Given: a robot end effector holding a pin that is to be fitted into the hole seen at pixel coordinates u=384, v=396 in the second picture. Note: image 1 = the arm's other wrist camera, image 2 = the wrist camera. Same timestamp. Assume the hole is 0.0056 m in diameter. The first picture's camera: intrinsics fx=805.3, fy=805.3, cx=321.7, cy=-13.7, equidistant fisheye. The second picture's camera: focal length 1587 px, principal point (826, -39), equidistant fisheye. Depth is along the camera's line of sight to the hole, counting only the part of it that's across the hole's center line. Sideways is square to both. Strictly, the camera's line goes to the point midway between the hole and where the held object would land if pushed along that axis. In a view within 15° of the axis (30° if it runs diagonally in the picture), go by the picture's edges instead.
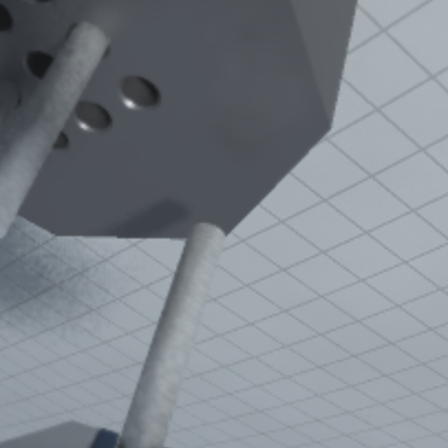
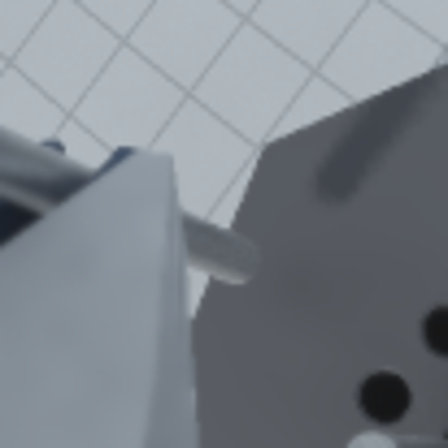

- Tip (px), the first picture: (207, 234)
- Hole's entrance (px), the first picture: (138, 93)
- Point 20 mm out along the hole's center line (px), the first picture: (86, 204)
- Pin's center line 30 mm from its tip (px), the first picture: (144, 430)
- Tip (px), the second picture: (237, 260)
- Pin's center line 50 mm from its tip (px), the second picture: (12, 167)
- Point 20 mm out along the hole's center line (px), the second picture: (329, 386)
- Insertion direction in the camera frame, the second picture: [-0.01, 0.31, 0.95]
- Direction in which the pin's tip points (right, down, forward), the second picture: [-0.01, 0.31, 0.95]
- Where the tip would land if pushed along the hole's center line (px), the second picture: (268, 272)
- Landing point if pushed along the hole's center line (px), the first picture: (224, 180)

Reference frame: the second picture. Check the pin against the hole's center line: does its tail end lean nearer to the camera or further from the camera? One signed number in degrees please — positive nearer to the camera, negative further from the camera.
0

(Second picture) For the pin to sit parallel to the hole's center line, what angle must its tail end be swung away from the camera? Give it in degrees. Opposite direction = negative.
0

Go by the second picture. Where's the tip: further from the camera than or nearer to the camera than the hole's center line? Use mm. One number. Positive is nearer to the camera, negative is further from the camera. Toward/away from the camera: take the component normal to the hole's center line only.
-16
